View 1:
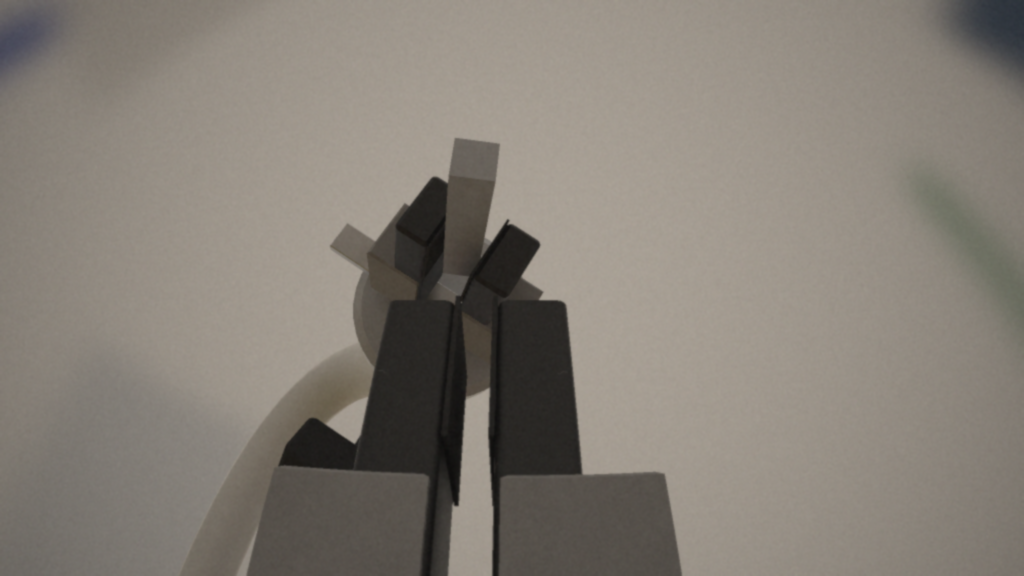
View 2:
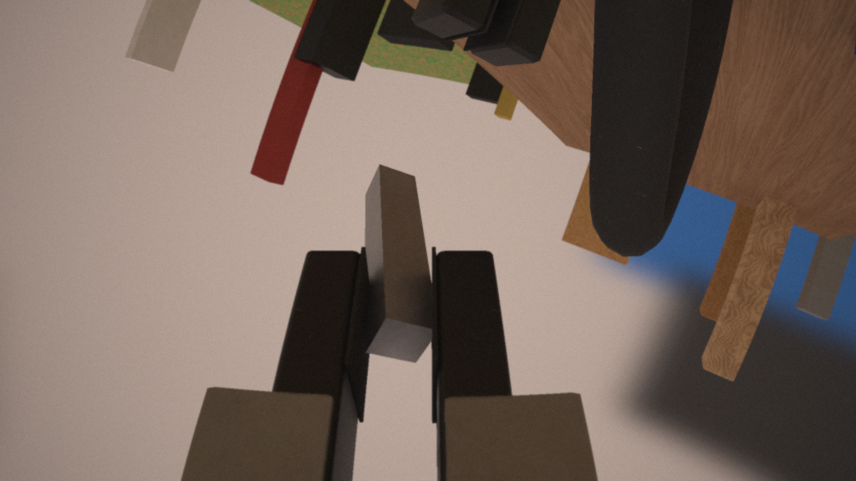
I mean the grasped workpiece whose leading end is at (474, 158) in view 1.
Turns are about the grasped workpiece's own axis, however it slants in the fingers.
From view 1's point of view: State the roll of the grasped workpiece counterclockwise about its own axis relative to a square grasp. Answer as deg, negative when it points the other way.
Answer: +25
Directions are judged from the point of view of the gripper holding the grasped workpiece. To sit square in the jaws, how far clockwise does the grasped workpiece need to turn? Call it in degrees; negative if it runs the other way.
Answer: -25
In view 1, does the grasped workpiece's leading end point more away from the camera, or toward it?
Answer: toward
